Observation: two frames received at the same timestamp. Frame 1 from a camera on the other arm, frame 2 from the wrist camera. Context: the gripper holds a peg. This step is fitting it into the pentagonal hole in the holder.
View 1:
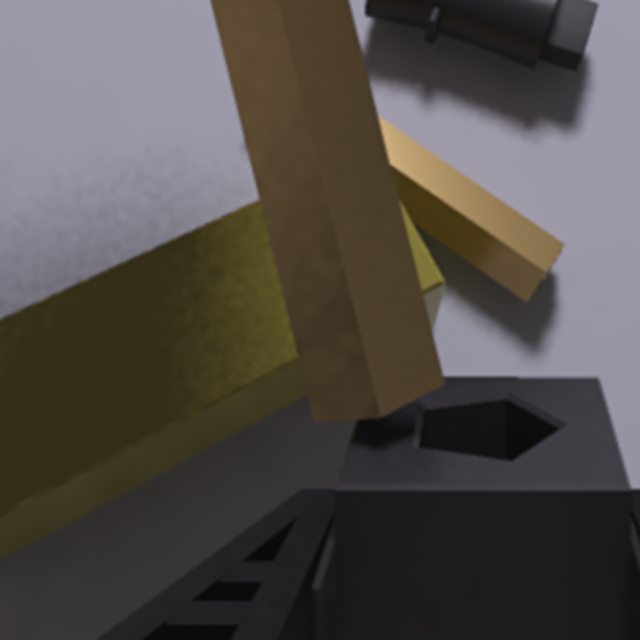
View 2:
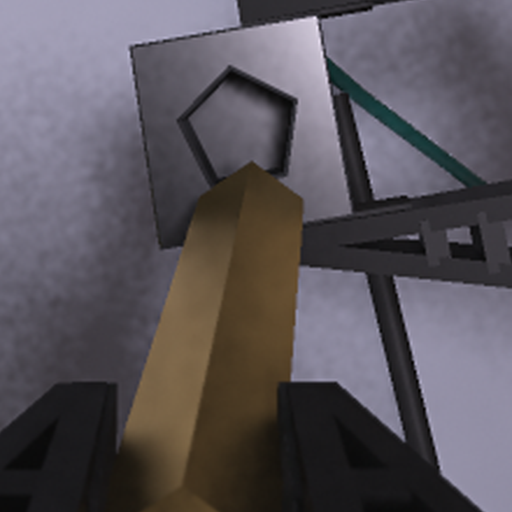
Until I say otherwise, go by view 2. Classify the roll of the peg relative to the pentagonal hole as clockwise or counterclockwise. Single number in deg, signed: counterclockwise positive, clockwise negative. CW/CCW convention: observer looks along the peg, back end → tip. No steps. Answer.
-10
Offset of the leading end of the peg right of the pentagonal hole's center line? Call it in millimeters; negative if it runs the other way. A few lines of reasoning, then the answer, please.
Tip at (251, 214), pentagonal hole at (240, 129)
Gap along the axis ≈ 2.8 mm
Pushed straight in, it lands at (251, 212)
Its miss has a component of 11.4 px right
Scale that way ≈ 7.23 px/mm
Offset = 11.4 / 7.23 = 1.6 mm
Answer: +1.6
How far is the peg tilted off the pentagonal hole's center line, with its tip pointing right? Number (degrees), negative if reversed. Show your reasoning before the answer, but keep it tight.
Tip at (251, 214)
50 mm back along its center line: (214, 409)
If it were straight, that would be at (243, 265)
The difference has a component of 29.3 px left
At about 10.61 px/mm, that's 29.3 / 10.61 = 2.8 mm
Its back end leans asin(2.8 / 50) = 3° that way, so its tip points right
Answer: +3
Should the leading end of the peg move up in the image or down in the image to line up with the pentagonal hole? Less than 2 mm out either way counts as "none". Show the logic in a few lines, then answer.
Tip at (251, 214), pentagonal hole at (240, 129)
Gap along the axis ≈ 2.8 mm
Pushed straight in, it lands at (251, 212)
Its miss has a component of 82.9 px down in the image
Scale that way ≈ 7.45 px/mm
Offset = 82.9 / 7.45 = 11.1 mm
Answer: up
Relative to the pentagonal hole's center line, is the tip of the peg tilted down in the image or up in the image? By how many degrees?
15° up
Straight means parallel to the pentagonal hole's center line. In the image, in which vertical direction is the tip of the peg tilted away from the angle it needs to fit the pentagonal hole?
Up
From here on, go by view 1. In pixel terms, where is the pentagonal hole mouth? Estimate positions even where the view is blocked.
(484, 423)
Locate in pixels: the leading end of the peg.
(380, 397)
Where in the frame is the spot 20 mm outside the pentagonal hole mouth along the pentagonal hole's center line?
(485, 242)
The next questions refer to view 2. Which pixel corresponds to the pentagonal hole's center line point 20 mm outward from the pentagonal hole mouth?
(236, 134)
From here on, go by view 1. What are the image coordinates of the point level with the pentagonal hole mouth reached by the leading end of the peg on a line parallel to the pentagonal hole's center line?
(380, 422)
